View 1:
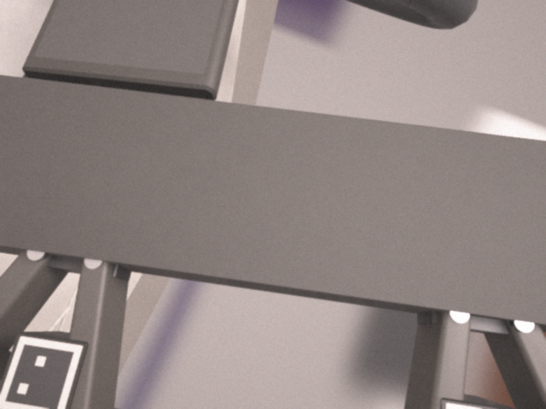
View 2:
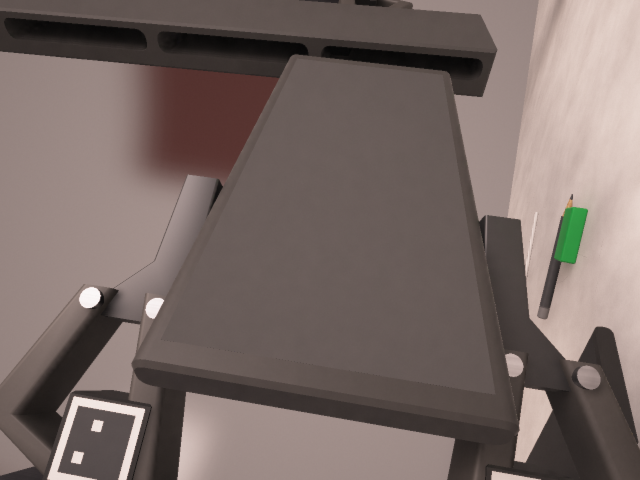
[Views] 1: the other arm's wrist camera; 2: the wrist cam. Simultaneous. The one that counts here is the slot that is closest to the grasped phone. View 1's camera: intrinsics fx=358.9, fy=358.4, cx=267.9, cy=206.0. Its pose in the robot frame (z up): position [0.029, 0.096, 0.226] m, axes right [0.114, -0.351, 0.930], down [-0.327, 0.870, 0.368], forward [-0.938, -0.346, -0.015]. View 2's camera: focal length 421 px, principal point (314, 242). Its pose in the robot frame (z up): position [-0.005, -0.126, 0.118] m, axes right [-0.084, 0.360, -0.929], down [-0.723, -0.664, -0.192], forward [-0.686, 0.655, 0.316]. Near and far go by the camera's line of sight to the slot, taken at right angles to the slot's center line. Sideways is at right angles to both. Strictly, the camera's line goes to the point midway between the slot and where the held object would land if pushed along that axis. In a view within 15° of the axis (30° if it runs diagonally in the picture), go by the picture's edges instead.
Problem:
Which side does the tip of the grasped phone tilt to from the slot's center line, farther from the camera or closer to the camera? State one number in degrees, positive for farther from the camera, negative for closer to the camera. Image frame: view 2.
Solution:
-1
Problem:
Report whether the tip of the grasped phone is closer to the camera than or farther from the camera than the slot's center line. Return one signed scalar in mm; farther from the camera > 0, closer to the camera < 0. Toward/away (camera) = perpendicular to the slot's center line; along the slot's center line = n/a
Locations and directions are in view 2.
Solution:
1
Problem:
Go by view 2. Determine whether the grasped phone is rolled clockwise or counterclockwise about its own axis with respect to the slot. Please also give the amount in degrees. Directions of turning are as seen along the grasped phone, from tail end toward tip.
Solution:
clockwise, 1°
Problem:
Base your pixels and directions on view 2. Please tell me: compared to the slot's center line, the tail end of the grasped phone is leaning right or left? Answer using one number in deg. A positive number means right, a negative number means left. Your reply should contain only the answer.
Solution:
0
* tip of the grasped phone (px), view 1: (118, 86)
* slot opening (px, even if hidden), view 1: (71, 96)
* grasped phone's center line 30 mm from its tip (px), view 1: (142, 16)
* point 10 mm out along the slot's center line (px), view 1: (81, 70)
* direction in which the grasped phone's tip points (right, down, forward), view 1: [-0.14, 0.93, -0.33]
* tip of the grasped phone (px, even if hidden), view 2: (368, 72)
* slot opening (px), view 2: (399, 63)
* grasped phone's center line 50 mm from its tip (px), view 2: (358, 134)
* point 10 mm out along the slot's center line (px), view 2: (399, 72)
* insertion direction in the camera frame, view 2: [0.15, -0.67, 0.72]
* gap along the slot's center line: 7 mm
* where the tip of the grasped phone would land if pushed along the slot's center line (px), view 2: (369, 65)
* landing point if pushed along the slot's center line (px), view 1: (112, 104)
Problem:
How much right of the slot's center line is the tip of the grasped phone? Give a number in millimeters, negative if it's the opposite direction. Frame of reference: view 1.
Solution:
11
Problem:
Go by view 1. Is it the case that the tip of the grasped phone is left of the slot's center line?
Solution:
no
